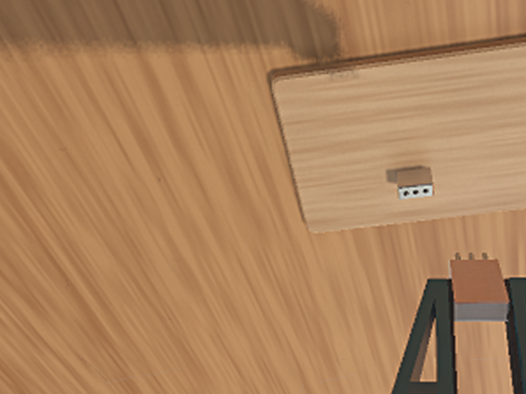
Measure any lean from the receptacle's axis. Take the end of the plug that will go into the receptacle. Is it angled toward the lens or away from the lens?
Away from the lens

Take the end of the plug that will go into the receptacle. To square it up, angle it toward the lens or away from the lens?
Toward the lens

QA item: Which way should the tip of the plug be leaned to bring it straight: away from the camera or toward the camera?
The tip should be leaned 21° toward the camera.

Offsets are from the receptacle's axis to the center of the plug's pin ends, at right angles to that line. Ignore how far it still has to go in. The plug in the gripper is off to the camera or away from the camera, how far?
To the camera, 20.0 mm.

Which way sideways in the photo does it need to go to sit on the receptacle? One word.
left

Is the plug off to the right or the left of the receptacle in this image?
The right

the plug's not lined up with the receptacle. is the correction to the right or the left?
to the left
